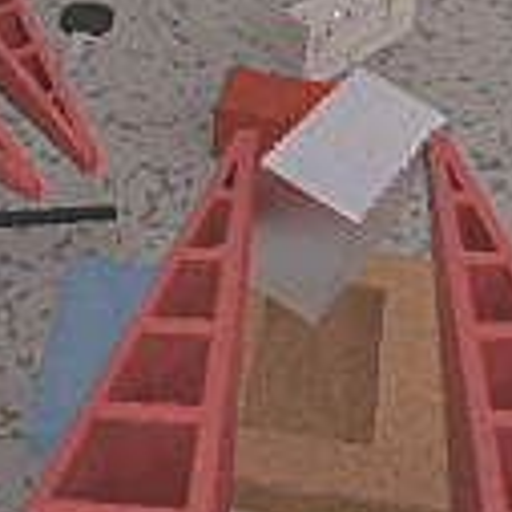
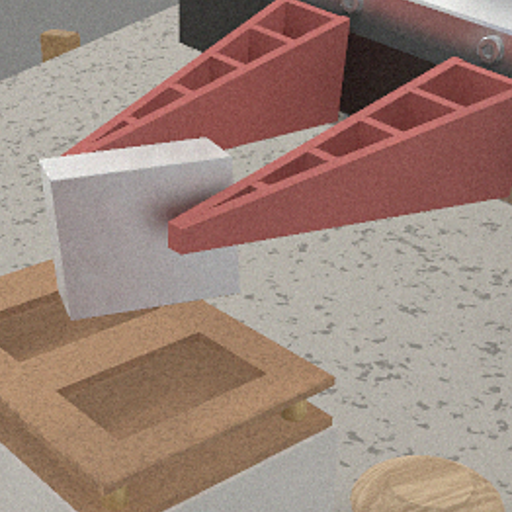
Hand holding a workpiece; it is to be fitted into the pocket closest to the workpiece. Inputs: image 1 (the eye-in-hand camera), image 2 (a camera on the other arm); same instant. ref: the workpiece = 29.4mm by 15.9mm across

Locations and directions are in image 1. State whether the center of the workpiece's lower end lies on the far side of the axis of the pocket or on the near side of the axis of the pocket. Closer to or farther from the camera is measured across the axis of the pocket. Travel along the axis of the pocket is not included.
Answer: Far side

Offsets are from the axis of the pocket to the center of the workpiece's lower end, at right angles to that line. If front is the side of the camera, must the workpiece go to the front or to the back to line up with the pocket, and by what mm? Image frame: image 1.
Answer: To the front, 4 mm.

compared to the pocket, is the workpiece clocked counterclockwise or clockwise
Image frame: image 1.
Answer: clockwise

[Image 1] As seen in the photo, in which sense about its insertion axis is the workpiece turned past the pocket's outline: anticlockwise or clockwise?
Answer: clockwise

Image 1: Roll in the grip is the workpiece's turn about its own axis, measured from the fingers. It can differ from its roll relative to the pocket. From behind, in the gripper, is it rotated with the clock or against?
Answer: with

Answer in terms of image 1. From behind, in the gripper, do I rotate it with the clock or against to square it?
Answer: against

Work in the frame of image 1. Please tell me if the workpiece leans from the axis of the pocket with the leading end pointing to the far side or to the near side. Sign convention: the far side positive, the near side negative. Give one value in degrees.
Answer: 2

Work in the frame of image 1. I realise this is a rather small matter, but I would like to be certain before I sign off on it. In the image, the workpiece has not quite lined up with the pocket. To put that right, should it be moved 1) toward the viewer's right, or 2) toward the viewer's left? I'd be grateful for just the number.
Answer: 1
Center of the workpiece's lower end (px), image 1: [318, 242]
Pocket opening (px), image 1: [318, 352]
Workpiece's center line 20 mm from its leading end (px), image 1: [352, 153]
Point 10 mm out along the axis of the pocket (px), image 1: [325, 315]
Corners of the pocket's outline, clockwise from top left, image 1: [270, 269], [385, 287], [372, 446], [240, 425]
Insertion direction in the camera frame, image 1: [-0.10, 0.81, 0.58]
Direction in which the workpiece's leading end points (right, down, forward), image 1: [-0.23, 0.76, 0.60]
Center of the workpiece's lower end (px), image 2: [147, 292]
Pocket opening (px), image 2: [162, 382]
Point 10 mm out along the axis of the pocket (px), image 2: [160, 336]
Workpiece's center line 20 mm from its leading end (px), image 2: [135, 178]
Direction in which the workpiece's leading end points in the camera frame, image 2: [0.07, 0.88, 0.48]
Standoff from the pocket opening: 22 mm
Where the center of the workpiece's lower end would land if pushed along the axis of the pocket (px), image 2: [152, 397]
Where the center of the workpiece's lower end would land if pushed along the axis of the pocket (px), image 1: [303, 329]
